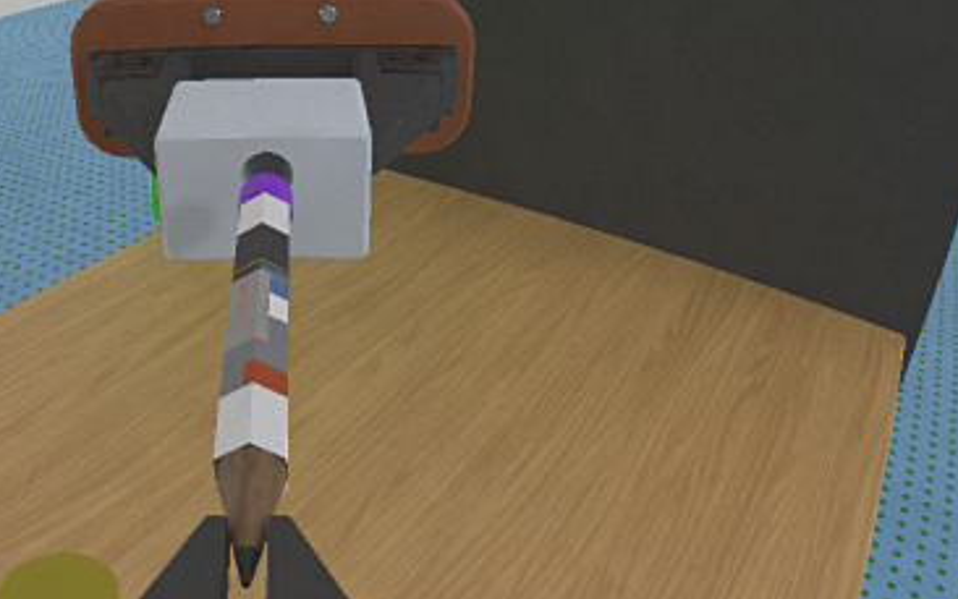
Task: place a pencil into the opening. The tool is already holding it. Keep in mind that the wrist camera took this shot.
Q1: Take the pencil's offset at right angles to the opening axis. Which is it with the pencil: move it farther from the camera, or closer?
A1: Move it farther from the camera, 1.3 mm.

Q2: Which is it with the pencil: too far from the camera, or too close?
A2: Too close to the camera, 1.3 mm.

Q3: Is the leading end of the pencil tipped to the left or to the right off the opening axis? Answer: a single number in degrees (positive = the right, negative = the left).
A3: 0

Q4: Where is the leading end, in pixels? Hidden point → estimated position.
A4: (266, 195)

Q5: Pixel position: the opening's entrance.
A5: (267, 176)

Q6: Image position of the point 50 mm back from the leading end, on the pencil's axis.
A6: (259, 322)

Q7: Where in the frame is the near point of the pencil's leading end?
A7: (267, 175)

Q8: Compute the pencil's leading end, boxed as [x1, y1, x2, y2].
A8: [245, 175, 287, 214]

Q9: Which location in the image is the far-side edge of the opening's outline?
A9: (265, 199)

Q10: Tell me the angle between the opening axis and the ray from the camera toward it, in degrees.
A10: 23°

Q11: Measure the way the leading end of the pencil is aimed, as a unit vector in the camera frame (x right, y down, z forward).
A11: [-0.02, -0.60, 0.80]

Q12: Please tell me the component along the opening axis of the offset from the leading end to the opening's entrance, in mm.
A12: 13.4 mm

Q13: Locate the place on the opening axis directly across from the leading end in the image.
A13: (265, 201)

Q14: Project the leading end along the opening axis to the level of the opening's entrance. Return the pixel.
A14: (268, 170)

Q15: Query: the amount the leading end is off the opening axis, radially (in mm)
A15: 1.3 mm
